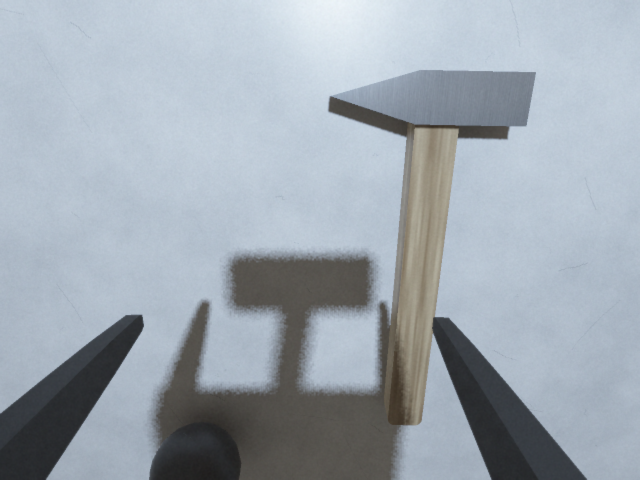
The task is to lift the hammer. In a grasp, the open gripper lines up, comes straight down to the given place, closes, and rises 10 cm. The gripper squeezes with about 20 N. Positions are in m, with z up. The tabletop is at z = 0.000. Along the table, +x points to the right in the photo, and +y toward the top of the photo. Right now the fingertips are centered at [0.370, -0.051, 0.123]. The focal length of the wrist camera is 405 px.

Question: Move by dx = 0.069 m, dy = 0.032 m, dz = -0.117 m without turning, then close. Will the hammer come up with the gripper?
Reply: Yes.

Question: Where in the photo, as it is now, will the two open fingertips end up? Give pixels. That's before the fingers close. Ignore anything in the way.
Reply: [344, 163] and [507, 164]

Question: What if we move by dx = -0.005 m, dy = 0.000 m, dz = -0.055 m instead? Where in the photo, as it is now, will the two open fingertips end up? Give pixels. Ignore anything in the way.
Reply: [182, 256] and [388, 257]

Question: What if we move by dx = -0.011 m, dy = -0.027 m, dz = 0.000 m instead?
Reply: [123, 390] and [393, 393]
